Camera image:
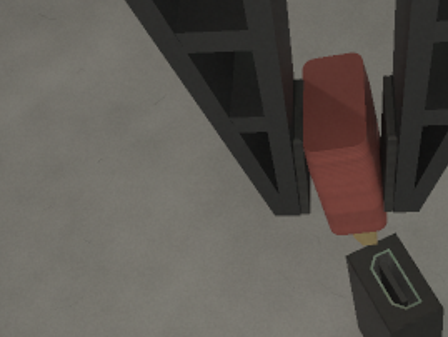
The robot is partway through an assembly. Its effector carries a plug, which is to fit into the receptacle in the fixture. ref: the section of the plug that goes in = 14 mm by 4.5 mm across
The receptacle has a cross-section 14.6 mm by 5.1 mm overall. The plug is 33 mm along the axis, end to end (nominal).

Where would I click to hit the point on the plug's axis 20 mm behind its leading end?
(347, 153)

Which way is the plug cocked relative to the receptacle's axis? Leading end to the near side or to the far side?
far side

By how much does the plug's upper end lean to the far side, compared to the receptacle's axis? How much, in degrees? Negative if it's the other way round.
-2.4

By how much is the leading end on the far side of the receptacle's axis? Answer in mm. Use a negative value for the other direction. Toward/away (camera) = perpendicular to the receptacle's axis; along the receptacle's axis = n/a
2

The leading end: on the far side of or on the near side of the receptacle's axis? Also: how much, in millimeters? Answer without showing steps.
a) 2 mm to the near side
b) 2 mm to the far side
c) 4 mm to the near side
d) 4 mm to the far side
b

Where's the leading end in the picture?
(364, 215)

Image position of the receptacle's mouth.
(393, 280)

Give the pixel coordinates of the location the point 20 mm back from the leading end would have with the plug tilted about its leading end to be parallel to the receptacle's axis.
(356, 148)

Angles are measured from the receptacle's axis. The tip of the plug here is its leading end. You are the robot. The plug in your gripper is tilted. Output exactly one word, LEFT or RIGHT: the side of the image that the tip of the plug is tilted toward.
RIGHT

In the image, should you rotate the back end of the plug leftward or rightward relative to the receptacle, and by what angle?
Rightward, 4.5°

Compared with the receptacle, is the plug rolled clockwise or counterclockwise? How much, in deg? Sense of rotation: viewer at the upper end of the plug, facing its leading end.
24.3° clockwise

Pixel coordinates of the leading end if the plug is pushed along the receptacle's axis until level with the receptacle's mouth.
(371, 275)
